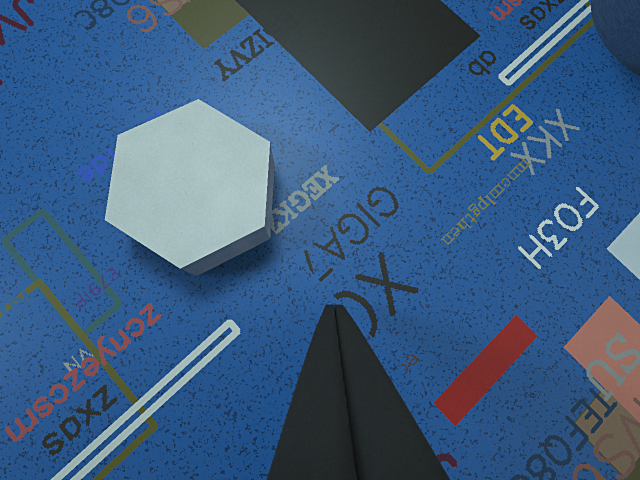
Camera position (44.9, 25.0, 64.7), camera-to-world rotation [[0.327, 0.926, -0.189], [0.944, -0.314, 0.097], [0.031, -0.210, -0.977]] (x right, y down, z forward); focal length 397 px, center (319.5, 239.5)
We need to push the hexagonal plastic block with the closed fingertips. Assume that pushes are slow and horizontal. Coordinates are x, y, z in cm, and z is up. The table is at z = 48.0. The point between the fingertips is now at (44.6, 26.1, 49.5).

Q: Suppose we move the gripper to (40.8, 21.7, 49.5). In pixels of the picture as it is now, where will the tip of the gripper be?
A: (193, 252)

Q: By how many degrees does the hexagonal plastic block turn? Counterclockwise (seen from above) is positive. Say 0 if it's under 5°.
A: -12
